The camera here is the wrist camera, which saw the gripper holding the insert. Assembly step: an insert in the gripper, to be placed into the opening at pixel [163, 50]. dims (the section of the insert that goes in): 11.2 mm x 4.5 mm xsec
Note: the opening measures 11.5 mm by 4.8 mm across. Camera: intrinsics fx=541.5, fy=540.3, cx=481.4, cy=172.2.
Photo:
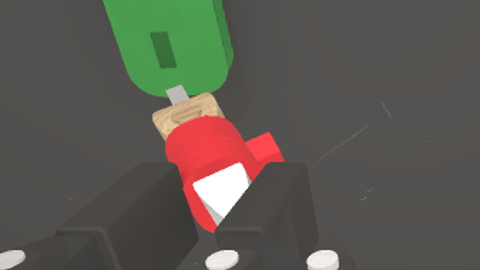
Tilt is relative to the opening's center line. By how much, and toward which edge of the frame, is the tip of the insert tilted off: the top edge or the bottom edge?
3° toward the top edge
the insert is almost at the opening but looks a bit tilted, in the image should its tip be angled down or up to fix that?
its tip should be angled down.
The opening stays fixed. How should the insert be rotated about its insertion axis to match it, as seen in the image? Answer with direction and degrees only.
clockwise 11 degrees
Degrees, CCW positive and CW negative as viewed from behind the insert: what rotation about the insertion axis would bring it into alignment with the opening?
-11°
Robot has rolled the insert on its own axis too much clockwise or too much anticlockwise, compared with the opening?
anticlockwise
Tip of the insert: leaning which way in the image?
Left
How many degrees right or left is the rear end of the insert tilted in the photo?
20° right.
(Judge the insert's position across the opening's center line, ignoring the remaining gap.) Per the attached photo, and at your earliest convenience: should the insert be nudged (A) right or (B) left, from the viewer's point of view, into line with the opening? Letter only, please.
B
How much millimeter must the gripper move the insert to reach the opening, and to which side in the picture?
5 mm to the left
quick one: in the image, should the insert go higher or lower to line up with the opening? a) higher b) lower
a
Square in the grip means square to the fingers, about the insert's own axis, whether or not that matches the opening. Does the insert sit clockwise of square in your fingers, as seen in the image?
No
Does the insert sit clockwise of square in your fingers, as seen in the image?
No
